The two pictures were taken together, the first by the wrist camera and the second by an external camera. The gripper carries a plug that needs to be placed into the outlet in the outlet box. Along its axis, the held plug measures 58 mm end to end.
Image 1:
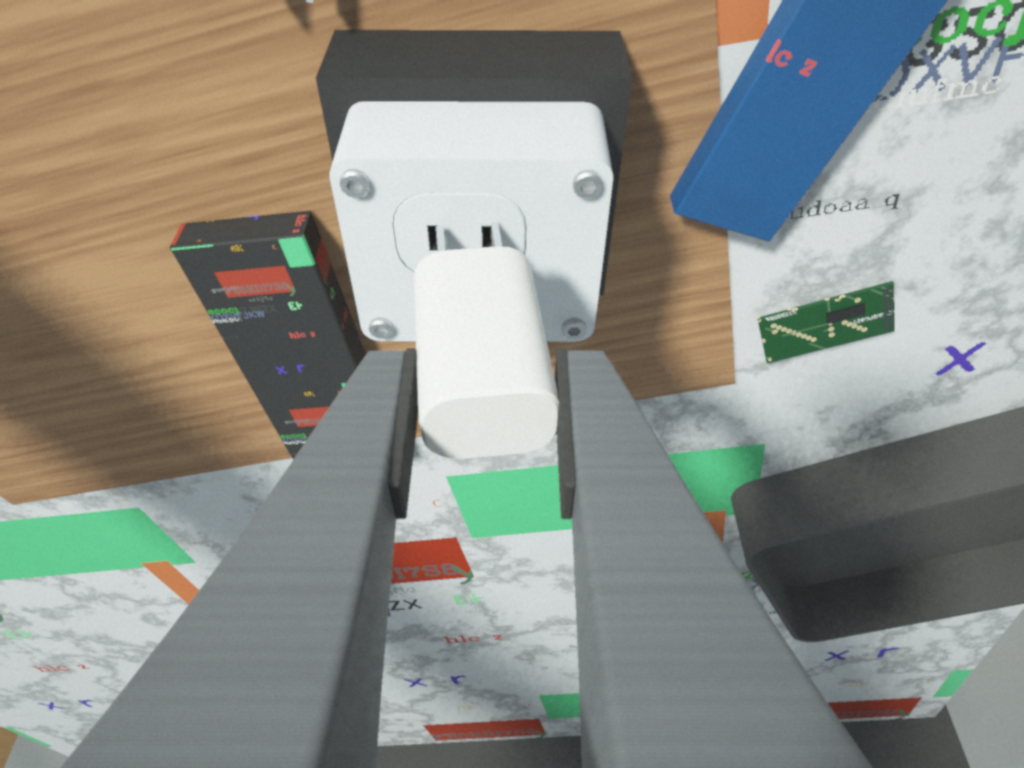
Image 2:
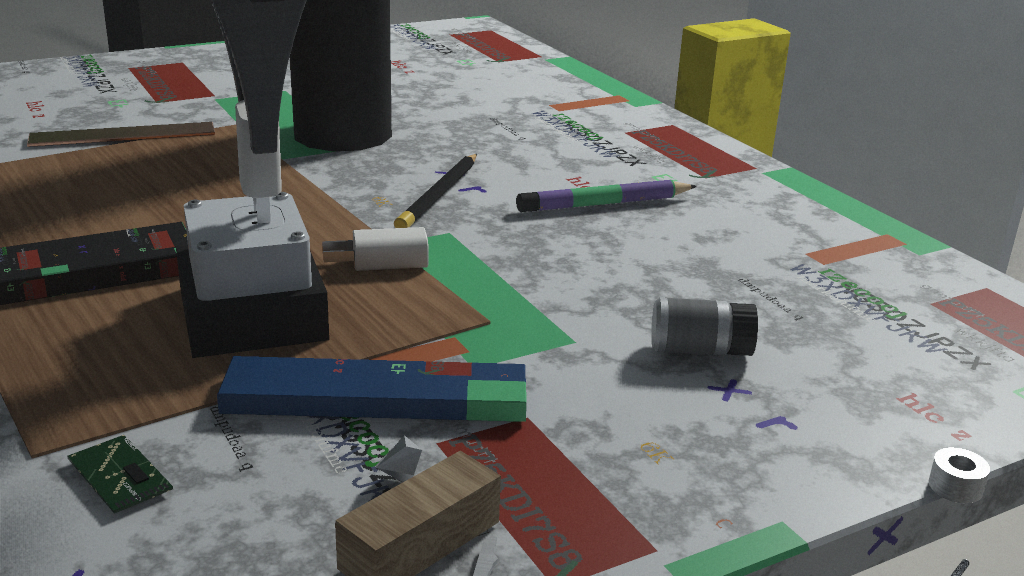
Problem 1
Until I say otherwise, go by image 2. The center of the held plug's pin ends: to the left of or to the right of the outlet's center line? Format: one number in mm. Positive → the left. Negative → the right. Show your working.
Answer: Tip at (262, 216), outlet at (257, 217)
Gap along the axis ≈ 0.9 mm
Pushed straight in, it lands at (262, 218)
Its miss has a component of 4.3 px to the right
Scale that way ≈ 2.04 px/mm
Offset = 4.3 / 2.04 = 2.1 mm
Answer: -2.1
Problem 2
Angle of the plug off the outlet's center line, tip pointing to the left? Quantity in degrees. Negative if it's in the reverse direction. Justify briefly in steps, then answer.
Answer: Tip at (262, 216)
30 mm back along its center line: (259, 163)
If it were straight, that would be at (258, 160)
The difference has a component of 1.1 px to the right
At about 2.1 px/mm, that's 1.1 / 2.1 = 0.5 mm
Its tail end leans asin(0.5 / 30) = 1° that way, so its tip points to the left
Answer: 1
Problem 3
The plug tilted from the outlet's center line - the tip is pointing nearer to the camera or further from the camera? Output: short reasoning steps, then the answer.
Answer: Tip at (262, 216)
30 mm back along its center line: (259, 163)
If it were straight, that would be at (258, 160)
The difference has a component of 2.5 px nearer to the camera
At about 0.74 px/mm, that's 2.5 / 0.74 = 3.4 mm
Its tail end leans asin(3.4 / 30) = 7° that way, so its tip points further from the camera
Answer: Further
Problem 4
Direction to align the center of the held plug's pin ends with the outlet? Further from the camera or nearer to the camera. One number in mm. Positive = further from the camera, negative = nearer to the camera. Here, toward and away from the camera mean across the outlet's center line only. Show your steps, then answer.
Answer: Image 2: tip at (262, 216), outlet at (257, 217)
Image 1: tip at (467, 234), outlet at (460, 238)
Let g be the gap along the axis, d the offset away from image 2's camera, and s the offset to the right in image 2
s ≈ 2.1 mm
In image 2 it looks 0.2 mm out along the axis: 0.92 g + 0.4 d = 0.2
In image 1 it looks 1.6 mm across the axis (right is positive): -1.0 d - 0.01 s = 1.6
Solving: g = 0.9 mm, d = -1.6 mm
Answer: 1.6
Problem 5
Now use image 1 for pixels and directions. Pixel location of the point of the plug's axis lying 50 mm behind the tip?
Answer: (486, 392)
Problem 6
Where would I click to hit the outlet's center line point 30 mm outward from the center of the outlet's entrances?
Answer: (453, 325)
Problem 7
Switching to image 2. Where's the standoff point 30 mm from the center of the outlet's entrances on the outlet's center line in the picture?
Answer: (253, 161)
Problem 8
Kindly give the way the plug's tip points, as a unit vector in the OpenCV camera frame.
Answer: [-0.08, 0.83, 0.55]
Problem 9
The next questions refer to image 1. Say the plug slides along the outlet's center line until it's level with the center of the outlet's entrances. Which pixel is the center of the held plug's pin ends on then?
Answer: (467, 231)
